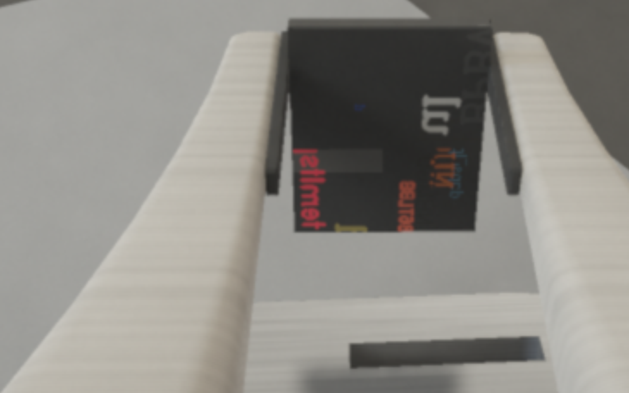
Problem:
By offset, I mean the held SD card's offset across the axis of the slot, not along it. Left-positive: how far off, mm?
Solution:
9.0 mm

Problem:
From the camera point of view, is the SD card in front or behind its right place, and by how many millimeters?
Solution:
Behind, 7.3 mm

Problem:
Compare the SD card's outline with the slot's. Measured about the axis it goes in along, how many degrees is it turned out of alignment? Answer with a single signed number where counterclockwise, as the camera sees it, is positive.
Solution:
-1.9 degrees

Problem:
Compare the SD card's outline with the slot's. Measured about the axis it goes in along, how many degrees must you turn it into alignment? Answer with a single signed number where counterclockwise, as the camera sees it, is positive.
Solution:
+1.9 degrees
